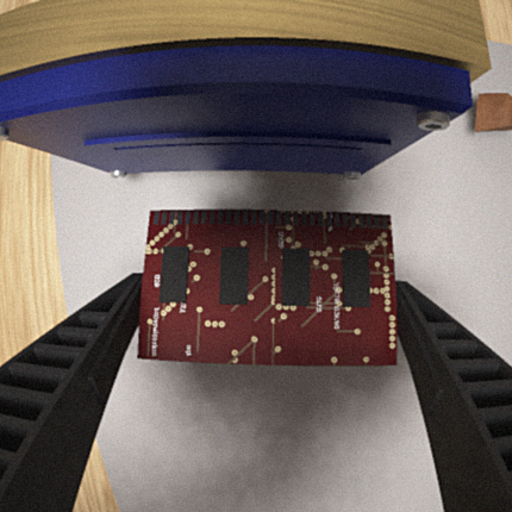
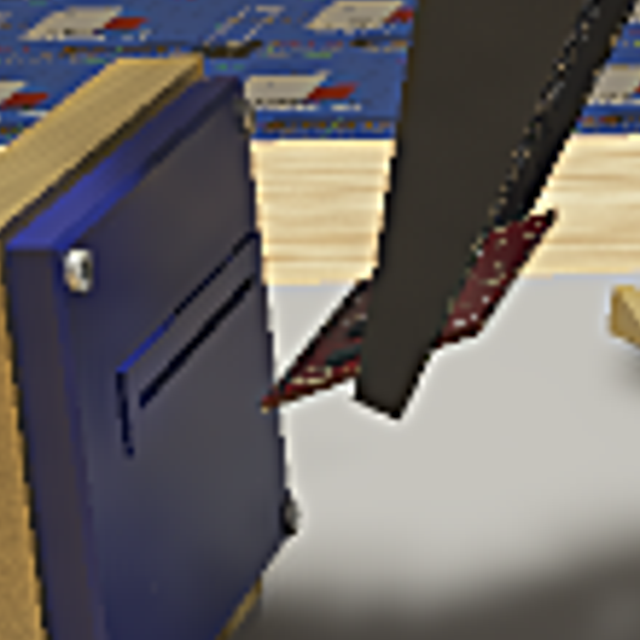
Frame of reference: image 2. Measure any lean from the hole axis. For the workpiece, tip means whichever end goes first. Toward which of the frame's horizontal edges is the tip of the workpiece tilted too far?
Toward the bottom edge
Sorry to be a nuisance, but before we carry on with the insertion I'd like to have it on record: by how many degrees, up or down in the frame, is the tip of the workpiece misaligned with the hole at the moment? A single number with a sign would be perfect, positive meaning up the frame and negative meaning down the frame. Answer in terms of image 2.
-18.8°
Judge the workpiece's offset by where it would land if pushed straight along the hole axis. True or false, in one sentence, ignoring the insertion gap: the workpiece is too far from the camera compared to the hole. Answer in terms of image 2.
True, it is too far from the camera.
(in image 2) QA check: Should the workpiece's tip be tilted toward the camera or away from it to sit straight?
The tip should be tilted 6.0° toward the camera.
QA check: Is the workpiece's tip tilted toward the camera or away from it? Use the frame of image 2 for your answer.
The tip is tilted 6.0° away from the camera.
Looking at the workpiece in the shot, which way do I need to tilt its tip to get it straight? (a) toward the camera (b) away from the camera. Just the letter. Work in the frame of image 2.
a
